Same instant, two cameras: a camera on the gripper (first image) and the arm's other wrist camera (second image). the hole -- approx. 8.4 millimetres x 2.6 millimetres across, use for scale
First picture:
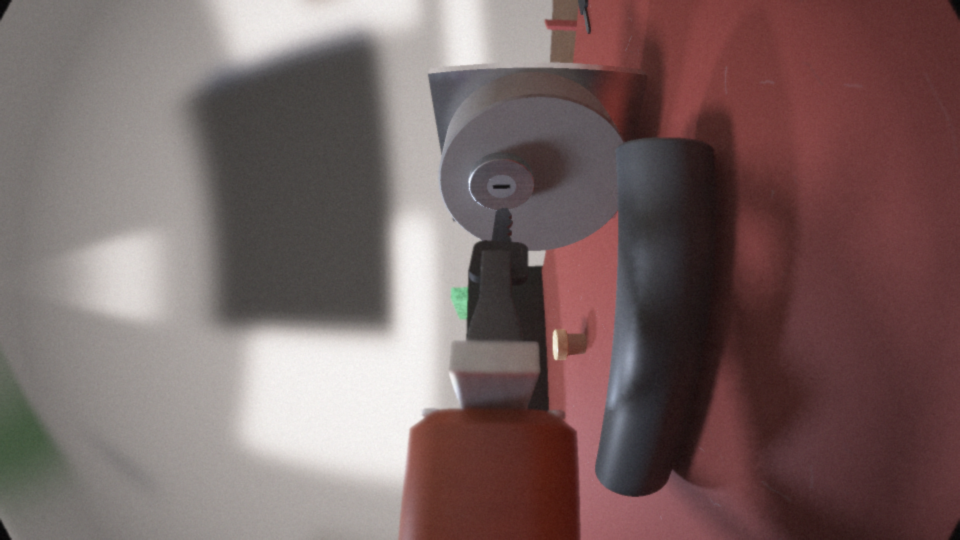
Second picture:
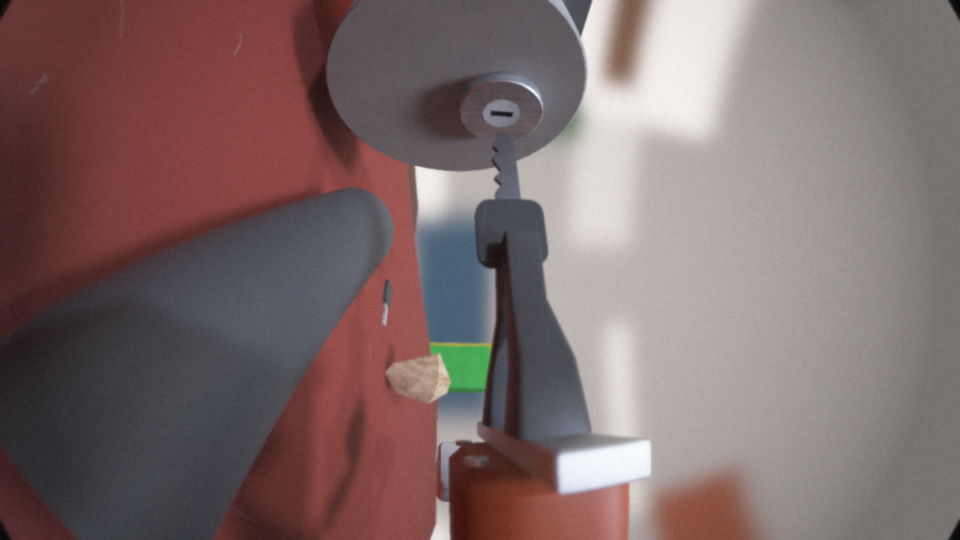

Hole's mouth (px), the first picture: (501, 186)
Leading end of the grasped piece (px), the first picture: (505, 209)
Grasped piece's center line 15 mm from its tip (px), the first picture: (503, 228)
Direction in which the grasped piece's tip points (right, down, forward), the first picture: [0.11, -0.67, 0.74]
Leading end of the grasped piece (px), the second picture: (500, 134)
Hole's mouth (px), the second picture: (501, 113)
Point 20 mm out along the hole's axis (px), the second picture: (504, 151)
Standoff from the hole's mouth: 14 mm
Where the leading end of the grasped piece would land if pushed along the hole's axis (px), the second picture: (499, 108)
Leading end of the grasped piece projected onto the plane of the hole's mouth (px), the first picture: (504, 190)

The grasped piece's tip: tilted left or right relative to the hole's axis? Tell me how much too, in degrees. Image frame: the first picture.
Right, 4 degrees

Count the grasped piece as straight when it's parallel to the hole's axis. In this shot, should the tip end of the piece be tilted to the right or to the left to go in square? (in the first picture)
It should be tilted to the left.

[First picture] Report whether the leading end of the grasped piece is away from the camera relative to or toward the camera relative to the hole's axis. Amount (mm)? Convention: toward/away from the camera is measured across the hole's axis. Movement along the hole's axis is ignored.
Away, 3 mm

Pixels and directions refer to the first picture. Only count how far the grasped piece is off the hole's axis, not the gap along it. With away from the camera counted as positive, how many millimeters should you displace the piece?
-3 mm

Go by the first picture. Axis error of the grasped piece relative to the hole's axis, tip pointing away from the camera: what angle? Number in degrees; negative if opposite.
10

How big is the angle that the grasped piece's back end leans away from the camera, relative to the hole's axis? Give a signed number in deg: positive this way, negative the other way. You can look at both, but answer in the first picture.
-10

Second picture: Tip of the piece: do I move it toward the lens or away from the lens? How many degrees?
Away from the lens, 10°

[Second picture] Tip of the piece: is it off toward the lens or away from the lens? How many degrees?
Toward the lens, 10°

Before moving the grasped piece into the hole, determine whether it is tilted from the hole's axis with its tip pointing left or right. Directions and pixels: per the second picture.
Left

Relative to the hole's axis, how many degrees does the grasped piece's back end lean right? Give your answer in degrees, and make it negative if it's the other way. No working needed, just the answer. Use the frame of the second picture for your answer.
2
